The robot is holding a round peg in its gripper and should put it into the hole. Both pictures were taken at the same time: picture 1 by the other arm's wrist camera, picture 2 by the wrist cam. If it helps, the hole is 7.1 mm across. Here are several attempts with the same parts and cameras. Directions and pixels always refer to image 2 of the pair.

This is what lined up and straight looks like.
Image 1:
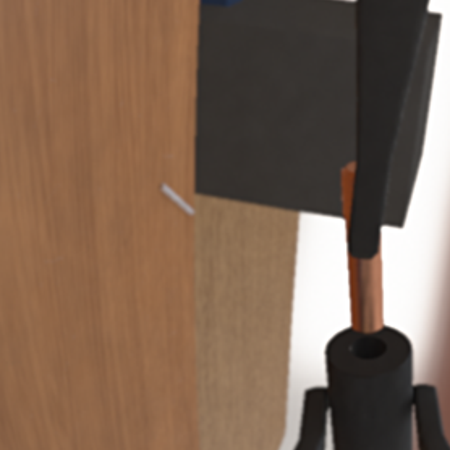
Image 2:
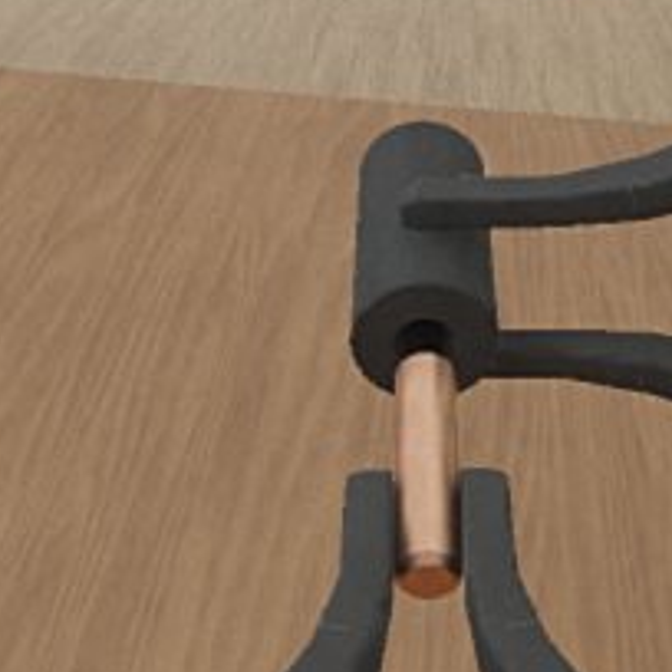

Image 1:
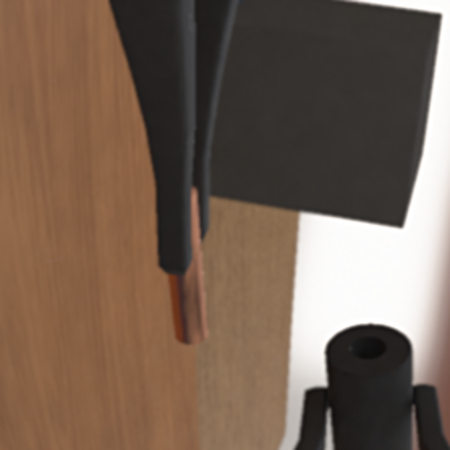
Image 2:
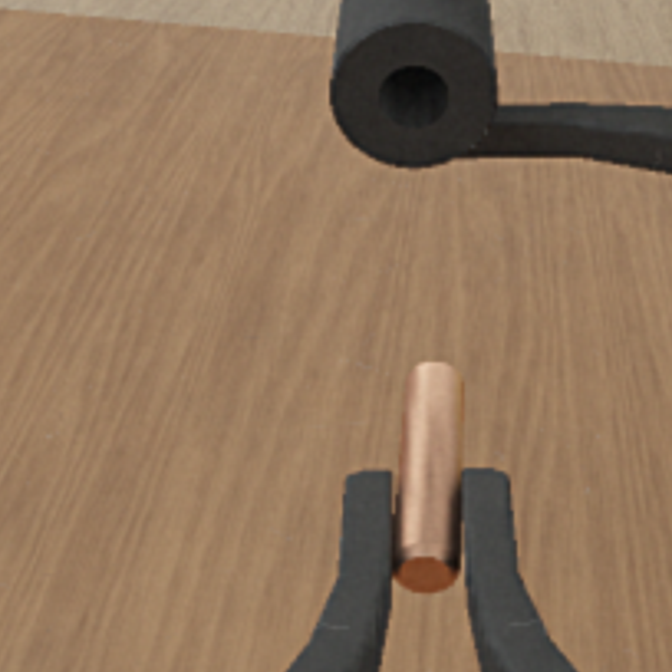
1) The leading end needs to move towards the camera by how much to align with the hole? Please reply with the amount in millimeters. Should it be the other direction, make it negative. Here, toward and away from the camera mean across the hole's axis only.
34.3

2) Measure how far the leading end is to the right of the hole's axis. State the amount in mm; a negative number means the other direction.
2.2

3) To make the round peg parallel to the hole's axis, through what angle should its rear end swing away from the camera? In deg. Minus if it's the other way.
4
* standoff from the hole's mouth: 2.1 mm

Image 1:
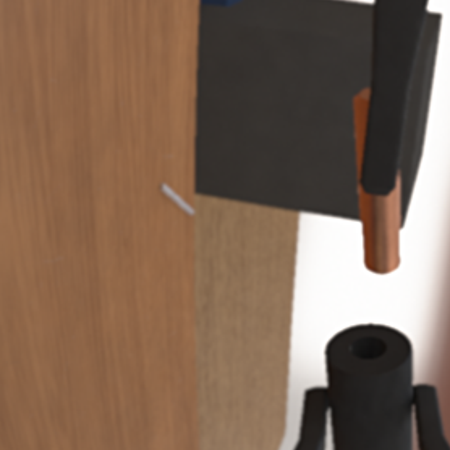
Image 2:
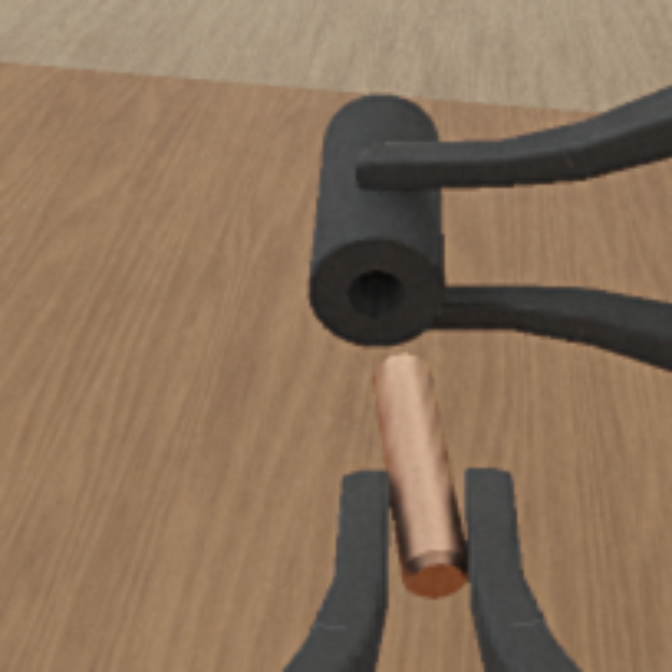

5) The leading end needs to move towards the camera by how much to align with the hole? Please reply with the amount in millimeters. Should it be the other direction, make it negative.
-3.4

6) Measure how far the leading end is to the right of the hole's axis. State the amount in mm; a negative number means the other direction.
3.0

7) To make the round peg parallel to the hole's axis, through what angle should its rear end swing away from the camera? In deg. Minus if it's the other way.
0
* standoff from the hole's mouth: 20.4 mm

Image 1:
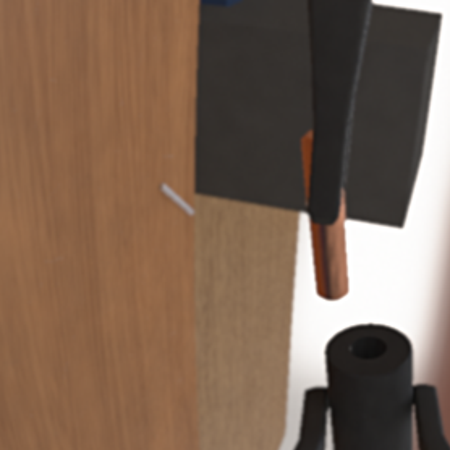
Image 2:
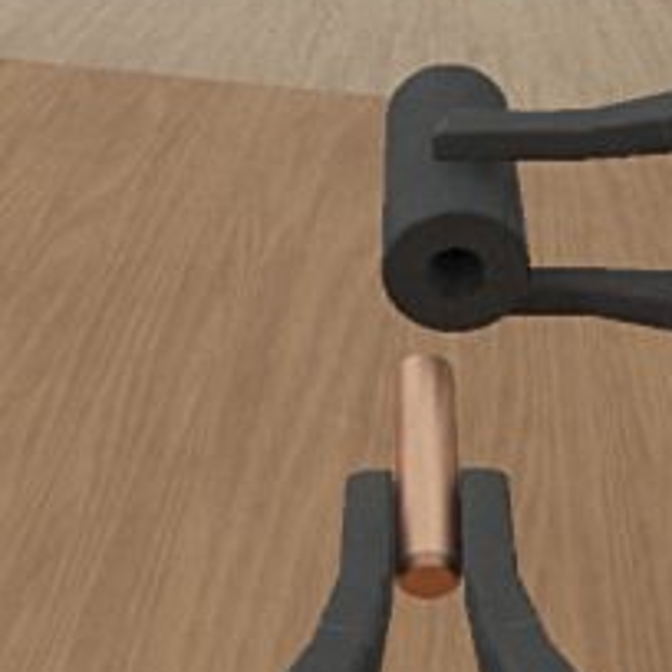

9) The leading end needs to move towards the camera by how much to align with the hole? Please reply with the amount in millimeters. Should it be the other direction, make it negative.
6.5

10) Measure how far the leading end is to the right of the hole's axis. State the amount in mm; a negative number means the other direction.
-3.8

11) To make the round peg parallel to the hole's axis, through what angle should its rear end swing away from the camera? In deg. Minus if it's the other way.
-1
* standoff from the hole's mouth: 9.8 mm

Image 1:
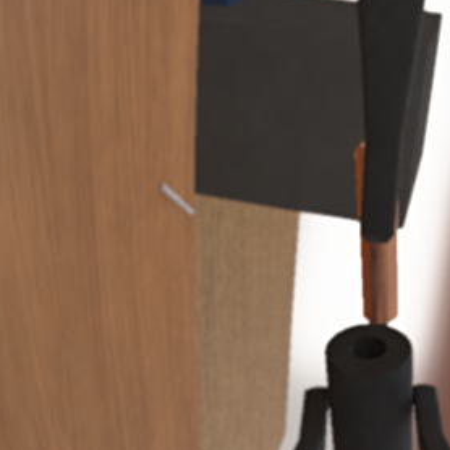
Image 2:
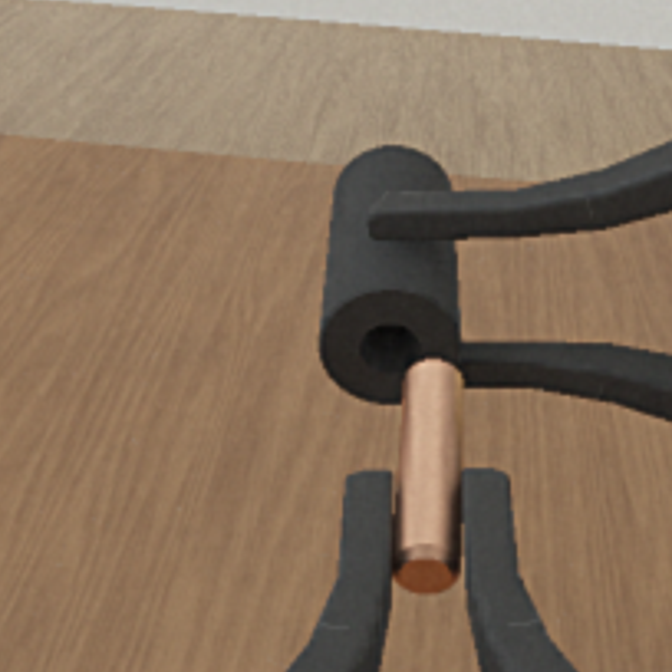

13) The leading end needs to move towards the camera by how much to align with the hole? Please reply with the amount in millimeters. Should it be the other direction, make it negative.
-3.0

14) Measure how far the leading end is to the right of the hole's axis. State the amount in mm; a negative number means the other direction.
5.0

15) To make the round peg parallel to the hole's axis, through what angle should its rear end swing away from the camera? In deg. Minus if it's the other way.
0
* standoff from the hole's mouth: 10.9 mm
